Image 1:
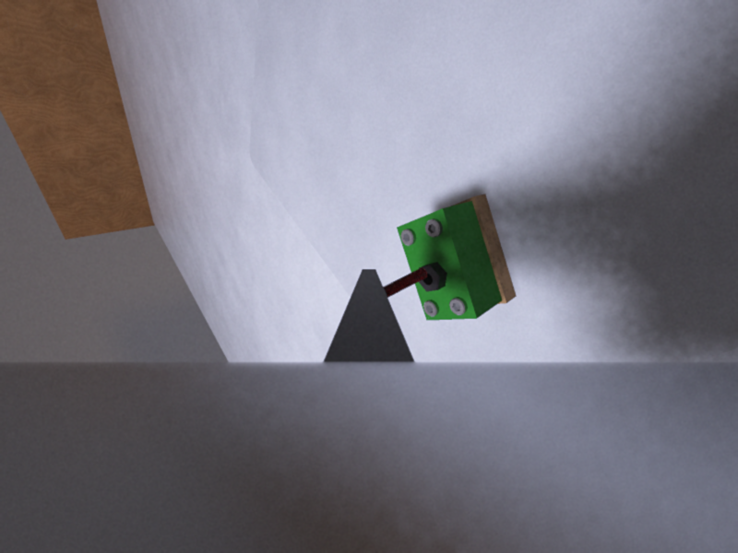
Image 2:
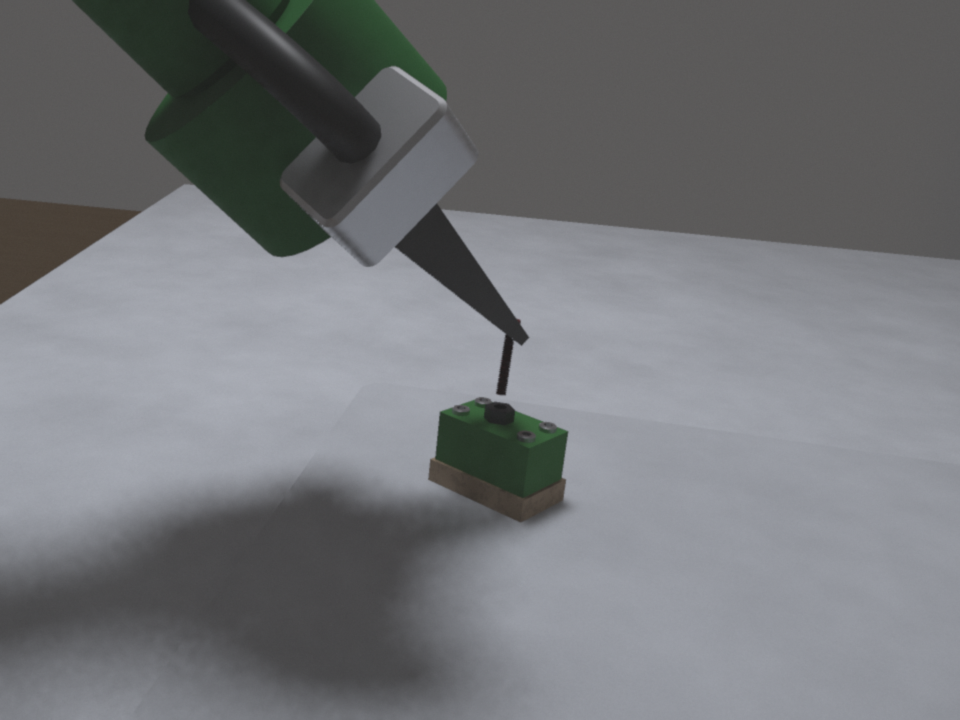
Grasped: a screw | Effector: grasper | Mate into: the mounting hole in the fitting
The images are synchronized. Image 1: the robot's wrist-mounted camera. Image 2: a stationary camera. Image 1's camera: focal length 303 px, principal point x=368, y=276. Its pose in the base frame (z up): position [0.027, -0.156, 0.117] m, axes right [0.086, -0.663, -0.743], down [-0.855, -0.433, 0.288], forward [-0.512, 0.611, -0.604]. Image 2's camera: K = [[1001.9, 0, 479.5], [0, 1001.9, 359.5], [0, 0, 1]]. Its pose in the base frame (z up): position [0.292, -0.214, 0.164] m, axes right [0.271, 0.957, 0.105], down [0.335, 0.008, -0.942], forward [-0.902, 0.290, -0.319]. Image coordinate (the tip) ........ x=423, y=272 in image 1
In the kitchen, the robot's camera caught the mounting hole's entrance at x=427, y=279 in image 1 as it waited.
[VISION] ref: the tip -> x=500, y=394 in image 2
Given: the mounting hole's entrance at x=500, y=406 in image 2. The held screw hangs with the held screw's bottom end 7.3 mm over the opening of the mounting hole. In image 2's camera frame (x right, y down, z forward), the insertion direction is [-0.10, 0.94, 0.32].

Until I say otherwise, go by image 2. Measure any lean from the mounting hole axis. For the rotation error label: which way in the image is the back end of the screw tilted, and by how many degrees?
Right, 2°
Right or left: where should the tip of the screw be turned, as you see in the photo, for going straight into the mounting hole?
right
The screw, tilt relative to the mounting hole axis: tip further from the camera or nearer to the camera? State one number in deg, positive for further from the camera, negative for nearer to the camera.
-10
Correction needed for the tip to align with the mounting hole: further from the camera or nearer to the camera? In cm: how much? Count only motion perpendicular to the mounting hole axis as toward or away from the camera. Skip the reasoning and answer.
0.70 cm further
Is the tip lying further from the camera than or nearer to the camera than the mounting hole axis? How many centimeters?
0.70 cm nearer
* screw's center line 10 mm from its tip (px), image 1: x=401, y=283
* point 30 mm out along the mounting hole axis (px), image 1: x=367, y=306
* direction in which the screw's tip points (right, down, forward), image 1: [0.81, -0.38, 0.46]
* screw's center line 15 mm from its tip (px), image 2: x=507, y=353
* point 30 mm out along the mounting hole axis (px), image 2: x=509, y=328
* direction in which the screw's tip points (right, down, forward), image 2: [-0.15, 0.98, 0.15]
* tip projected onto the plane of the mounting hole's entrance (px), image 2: x=498, y=413
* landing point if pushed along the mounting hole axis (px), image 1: x=436, y=267
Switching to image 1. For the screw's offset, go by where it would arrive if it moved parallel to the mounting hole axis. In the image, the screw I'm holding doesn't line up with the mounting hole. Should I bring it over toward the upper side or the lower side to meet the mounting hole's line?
lower
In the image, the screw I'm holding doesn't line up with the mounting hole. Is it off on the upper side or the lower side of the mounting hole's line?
upper
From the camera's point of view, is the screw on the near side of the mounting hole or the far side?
The near side.
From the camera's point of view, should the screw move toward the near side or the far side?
Toward the far side.
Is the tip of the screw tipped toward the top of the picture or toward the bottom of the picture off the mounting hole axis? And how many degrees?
3° up
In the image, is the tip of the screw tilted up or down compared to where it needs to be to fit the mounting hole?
up
